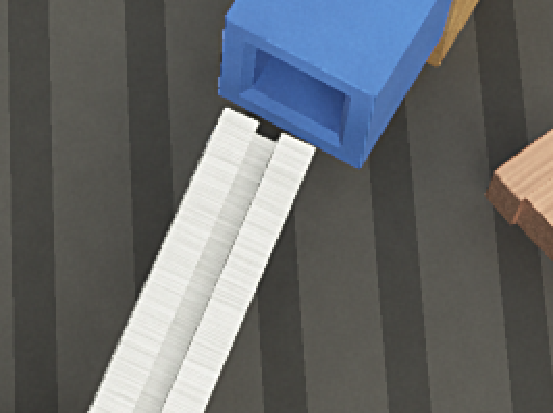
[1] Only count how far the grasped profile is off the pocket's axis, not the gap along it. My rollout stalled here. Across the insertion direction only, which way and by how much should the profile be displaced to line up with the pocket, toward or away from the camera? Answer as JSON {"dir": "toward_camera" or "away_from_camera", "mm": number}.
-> {"dir": "away_from_camera", "mm": 4}
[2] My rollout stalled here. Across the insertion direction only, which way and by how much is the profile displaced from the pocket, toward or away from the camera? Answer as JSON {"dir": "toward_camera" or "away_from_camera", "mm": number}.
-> {"dir": "toward_camera", "mm": 4}
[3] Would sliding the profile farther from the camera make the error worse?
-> No
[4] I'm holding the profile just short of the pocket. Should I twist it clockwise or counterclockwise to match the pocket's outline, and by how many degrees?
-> Counterclockwise, 9 degrees.
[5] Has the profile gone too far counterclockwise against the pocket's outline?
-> No
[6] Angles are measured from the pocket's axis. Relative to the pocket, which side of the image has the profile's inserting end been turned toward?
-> Left
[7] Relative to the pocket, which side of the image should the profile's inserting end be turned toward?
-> Right
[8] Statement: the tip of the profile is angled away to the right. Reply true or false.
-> false
